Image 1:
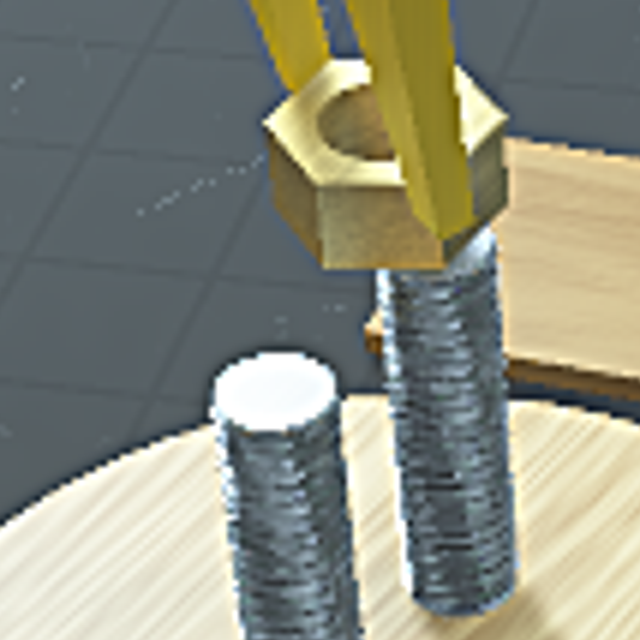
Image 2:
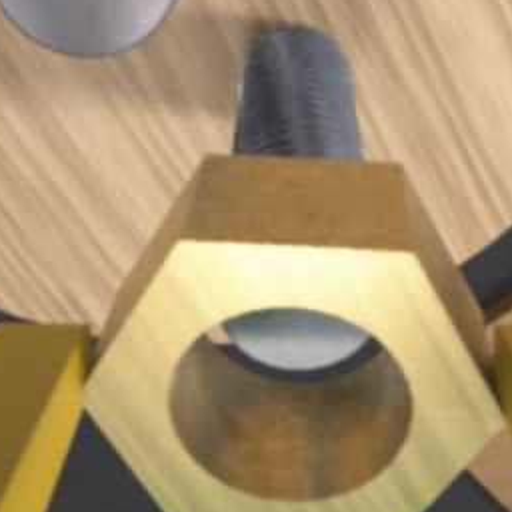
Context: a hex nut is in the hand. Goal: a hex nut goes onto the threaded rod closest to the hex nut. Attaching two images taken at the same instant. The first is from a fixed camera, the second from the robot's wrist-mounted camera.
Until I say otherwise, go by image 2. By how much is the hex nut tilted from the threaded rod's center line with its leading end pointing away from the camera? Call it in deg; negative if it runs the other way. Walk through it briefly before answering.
Leading end at (297, 299)
10 mm back along its center line: (291, 376)
If it were straight, that would be at (298, 379)
The difference has a component of 2.4 px towards the camera
At about 11.07 px/mm, that's 2.4 / 11.07 = 0.2 mm
Its tail end leans asin(0.2 / 10) = 1° that way, so its leading end points away from the camera
=> 1
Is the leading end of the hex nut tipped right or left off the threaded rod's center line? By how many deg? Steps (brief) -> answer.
Leading end at (297, 299)
10 mm back along its center line: (291, 376)
If it were straight, that would be at (298, 379)
The difference has a component of 6.6 px left
At about 13.86 px/mm, that's 6.6 / 13.86 = 0.5 mm
Its tail end leans asin(0.5 / 10) = 3° that way, so its leading end points right
=> Right, 3 degrees
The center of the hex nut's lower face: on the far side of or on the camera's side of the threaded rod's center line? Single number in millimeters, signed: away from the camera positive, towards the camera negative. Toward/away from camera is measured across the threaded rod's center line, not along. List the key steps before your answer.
Image 2: leading end at (297, 299), threaded rod at (298, 305)
Image 1: leading end at (391, 207), threaded rod at (435, 241)
Let g be the gap along the axis, d the offset away from image 2's camera, and s the offset to the right in image 2
s ≈ -0.1 mm
In image 2 it looks -0.5 mm out along the axis: 0.57 g + 0.82 d = -0.5
In image 1 it looks 4.7 mm out along the axis: 0.82 g + 0.26 d + 0.51 s = 4.7
Solving: g = 7.7 mm, d = -5.9 mm
=> -5.9
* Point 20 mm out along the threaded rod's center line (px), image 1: (425, 109)
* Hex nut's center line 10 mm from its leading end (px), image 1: (386, 143)
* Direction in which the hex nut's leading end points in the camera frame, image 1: [0.05, 0.78, 0.62]
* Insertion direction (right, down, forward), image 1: [0.05, 0.81, 0.58]
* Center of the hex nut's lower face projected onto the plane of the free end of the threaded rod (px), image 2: (297, 250)
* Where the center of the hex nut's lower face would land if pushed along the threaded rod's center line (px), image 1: (395, 256)
